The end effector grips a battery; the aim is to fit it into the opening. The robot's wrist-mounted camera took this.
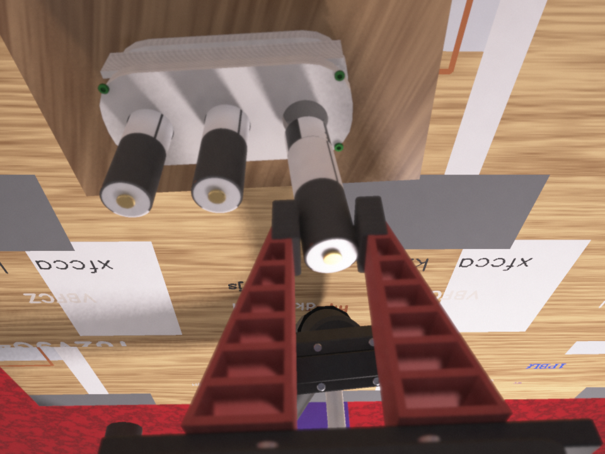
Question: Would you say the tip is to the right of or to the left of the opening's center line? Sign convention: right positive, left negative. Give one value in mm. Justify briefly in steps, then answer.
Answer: Tip at (306, 134), opening at (305, 120)
Gap along the axis ≈ 5.2 mm
Pushed straight in, it lands at (305, 127)
Its miss has a component of 0.2 px right
Scale that way ≈ 2.38 px/mm
Offset = 0.2 / 2.38 = 0.1 mm
So: 0.1

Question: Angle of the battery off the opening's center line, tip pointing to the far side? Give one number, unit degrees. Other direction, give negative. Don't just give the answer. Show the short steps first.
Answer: Tip at (306, 134)
50 mm back along its center line: (324, 222)
If it were straight, that would be at (310, 222)
The difference has a component of 1.6 px to the far side
At about 2.01 px/mm, that's 1.6 / 2.01 = 0.8 mm
Its back end leans asin(0.8 / 50) = 1° that way, so its tip points to the near side
So: -1

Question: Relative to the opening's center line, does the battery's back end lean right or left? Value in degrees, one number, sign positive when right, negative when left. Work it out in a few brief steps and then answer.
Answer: Tip at (306, 134)
50 mm back along its center line: (324, 222)
If it were straight, that would be at (310, 222)
The difference has a component of 14.7 px right
At about 2.92 px/mm, that's 14.7 / 2.92 = 5.0 mm
Its back end leans asin(5.0 / 50) = 6° that way, so its tip points left
So: 6
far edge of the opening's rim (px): (306, 139)
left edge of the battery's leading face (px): (284, 137)
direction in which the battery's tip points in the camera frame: [-0.12, -0.74, 0.67]
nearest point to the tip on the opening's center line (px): (305, 127)
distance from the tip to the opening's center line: 3.5 mm
